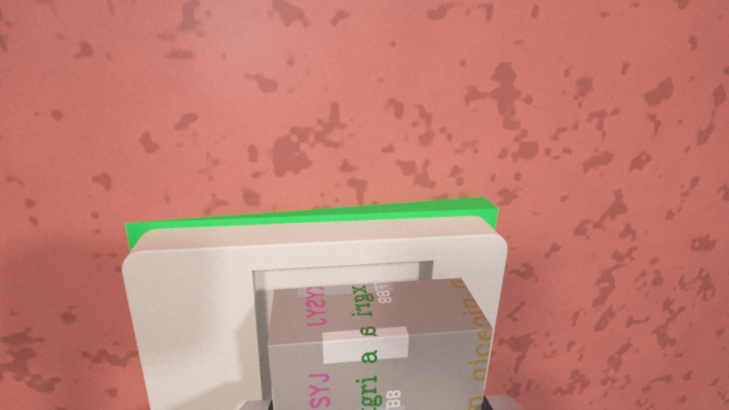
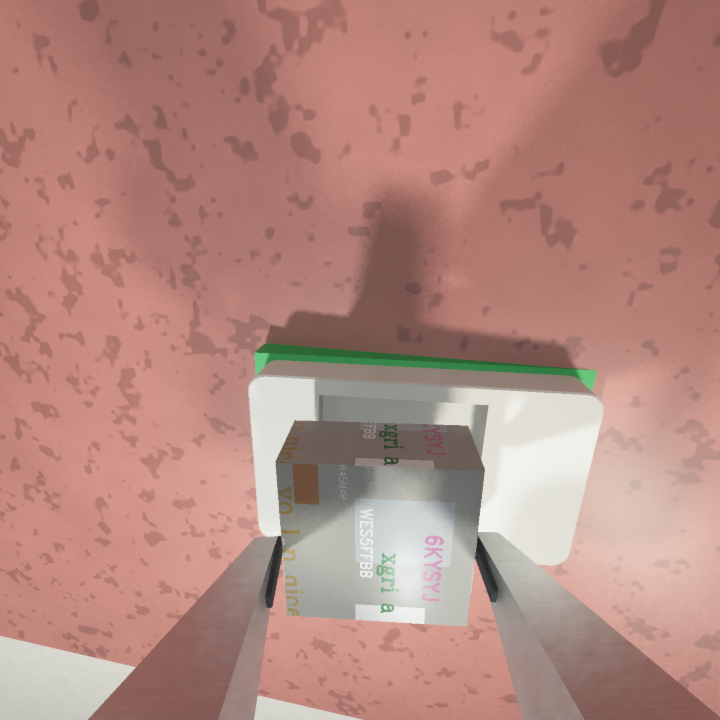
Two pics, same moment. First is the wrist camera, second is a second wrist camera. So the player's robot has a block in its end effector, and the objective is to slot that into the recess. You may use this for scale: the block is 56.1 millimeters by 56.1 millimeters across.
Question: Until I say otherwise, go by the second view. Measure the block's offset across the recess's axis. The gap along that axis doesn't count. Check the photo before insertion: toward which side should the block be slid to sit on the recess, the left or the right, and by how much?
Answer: The right, 6 mm

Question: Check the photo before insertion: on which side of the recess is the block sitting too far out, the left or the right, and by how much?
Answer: The left, 6 mm

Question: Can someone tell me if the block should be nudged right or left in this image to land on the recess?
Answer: It should be nudged right.

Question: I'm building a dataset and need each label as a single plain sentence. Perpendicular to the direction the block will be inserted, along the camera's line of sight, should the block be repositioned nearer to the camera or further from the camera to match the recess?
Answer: It should be repositioned nearer to the camera.

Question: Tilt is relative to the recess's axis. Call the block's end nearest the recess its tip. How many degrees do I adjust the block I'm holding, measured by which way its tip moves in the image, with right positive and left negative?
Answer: 2°
